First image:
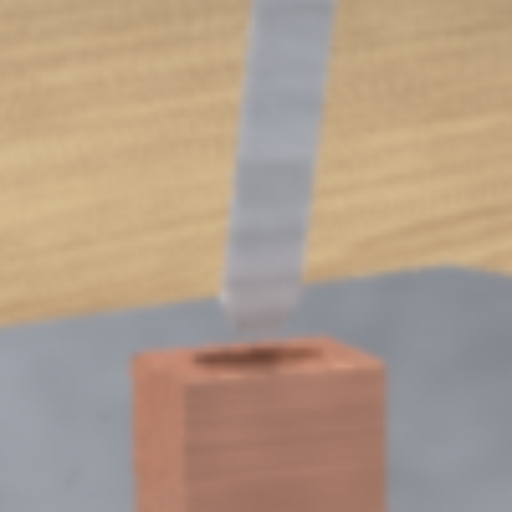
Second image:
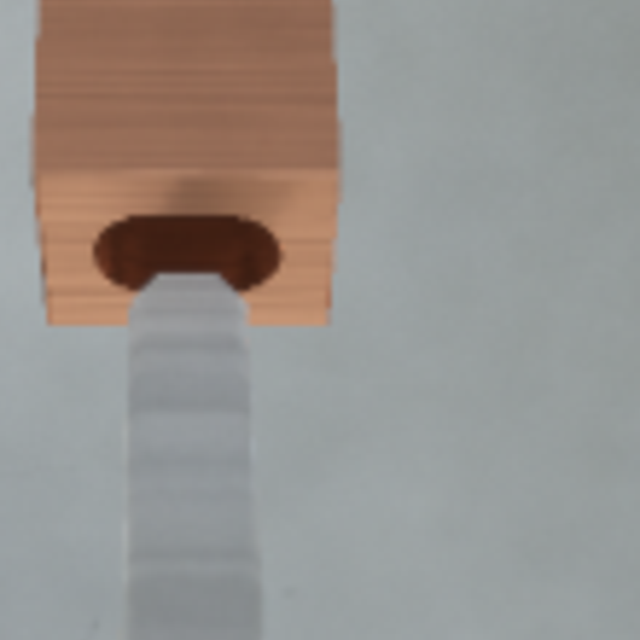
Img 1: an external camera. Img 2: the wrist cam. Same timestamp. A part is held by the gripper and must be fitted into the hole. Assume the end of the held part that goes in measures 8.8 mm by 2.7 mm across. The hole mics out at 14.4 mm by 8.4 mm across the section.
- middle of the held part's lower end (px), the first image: [256, 330]
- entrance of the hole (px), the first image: [257, 356]
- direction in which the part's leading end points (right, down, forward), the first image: [-0.08, 0.83, 0.54]
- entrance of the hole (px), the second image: [187, 255]
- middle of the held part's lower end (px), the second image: [187, 283]
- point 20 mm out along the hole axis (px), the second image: [188, 466]
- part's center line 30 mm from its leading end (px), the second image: [191, 505]
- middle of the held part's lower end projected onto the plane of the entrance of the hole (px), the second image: [187, 255]
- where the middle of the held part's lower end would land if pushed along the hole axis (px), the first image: [257, 356]
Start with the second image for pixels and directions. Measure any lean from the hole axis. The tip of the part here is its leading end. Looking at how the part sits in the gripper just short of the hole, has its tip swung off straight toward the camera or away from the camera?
Its tip has swung 20° away from the camera.
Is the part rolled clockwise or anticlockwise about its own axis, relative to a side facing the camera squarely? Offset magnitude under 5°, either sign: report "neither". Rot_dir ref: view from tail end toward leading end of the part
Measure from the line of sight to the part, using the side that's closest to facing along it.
neither
